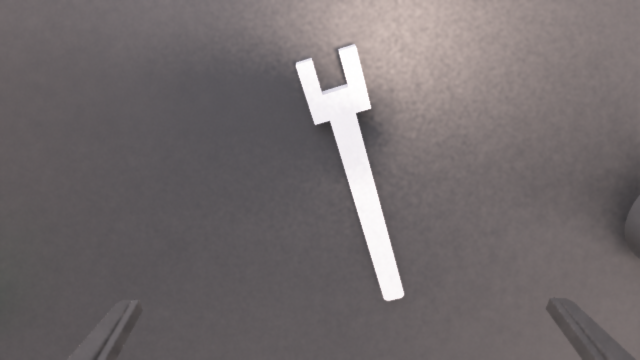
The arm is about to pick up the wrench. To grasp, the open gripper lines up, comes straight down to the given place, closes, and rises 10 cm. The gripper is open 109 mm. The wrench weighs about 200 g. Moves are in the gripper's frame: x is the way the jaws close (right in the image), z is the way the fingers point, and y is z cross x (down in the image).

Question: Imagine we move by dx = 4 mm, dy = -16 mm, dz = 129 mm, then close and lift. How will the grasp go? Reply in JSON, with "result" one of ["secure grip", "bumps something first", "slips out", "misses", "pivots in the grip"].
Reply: {"result": "secure grip"}

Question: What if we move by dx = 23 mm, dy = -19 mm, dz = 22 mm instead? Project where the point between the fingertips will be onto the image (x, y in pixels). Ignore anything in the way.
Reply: [418, 200]

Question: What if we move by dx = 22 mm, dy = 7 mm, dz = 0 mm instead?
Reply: [424, 321]
